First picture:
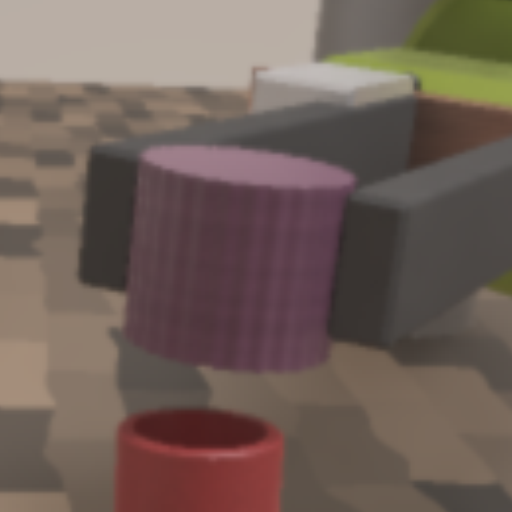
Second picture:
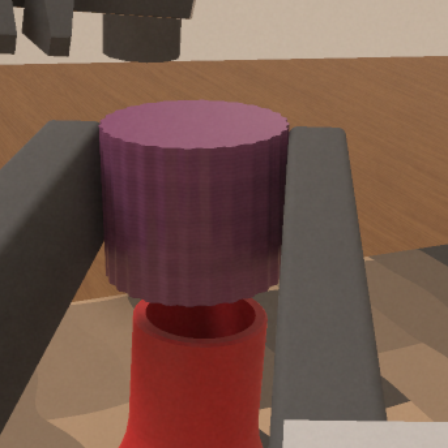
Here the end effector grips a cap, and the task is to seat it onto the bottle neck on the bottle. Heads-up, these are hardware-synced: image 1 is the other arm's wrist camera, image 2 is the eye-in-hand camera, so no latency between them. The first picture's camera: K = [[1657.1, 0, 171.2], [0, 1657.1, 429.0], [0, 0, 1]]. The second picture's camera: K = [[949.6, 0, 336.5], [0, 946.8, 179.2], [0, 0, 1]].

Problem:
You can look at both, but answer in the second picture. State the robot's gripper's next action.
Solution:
Swing the cap's upper end 4° right, pivoting on its leading end. Move the cap 1 mm right and 5 mm to the far side. Then slide it straight on.
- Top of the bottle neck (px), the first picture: (200, 429)
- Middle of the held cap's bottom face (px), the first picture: (226, 341)
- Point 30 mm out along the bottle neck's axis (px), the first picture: (213, 185)
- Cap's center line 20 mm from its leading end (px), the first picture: (246, 182)
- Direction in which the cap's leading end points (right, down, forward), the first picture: [-0.11, 0.94, 0.31]
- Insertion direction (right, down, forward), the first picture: [-0.04, 0.96, 0.29]
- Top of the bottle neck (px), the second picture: (201, 312)
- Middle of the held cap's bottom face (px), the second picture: (197, 267)
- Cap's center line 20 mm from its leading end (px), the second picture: (195, 135)
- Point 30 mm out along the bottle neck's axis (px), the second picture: (213, 126)
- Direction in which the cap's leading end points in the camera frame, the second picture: [-0.04, 0.95, 0.32]
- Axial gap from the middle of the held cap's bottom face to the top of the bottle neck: 10 mm
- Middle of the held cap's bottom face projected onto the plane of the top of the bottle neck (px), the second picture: (193, 328)
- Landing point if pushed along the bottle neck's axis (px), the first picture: (222, 419)
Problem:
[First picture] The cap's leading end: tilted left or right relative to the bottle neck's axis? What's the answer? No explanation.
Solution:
Left
